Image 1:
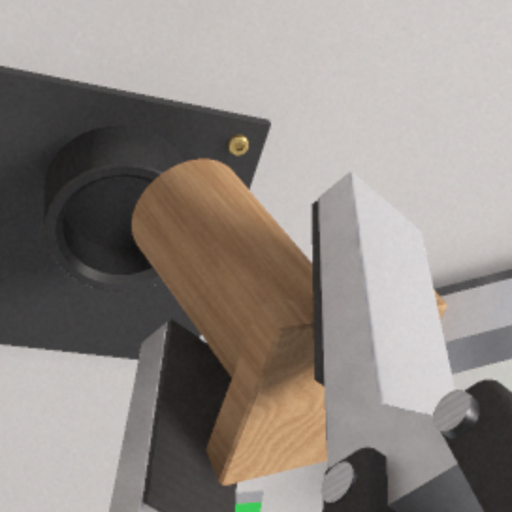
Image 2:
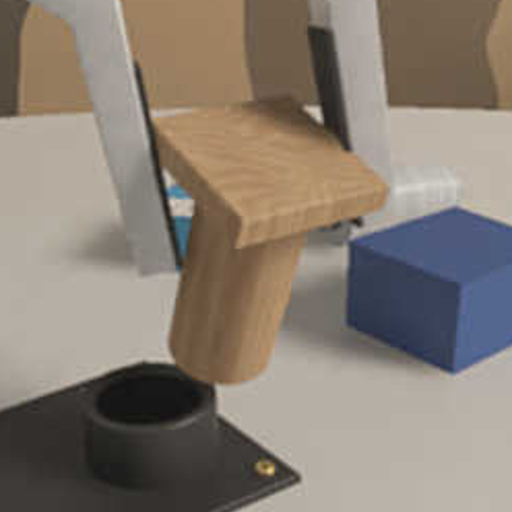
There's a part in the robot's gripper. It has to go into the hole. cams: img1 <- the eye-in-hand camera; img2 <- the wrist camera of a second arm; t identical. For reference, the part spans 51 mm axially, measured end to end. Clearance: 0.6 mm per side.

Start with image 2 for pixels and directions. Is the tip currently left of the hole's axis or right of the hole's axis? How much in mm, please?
15.2 mm right

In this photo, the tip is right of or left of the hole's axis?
right

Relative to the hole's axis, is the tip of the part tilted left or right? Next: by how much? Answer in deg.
10° left

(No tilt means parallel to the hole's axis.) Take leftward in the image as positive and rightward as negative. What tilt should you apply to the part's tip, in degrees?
-10°

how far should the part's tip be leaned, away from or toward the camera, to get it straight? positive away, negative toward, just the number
-18°

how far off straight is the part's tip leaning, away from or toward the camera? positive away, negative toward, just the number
+18°
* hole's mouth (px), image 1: [123, 231]
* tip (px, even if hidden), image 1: [182, 204]
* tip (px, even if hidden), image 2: [217, 353]
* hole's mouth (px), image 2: [147, 393]
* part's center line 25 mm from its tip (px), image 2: [239, 263]
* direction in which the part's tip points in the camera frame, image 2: [-0.24, 0.62, 0.74]
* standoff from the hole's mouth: 8.4 mm
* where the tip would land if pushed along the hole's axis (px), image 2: [218, 388]
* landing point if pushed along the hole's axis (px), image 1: [177, 179]

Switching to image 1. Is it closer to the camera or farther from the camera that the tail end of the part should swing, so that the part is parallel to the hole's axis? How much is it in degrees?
8° closer

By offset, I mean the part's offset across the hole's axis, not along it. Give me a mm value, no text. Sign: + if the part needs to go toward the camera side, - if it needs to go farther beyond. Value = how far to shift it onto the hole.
-9.9

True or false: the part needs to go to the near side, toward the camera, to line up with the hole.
False
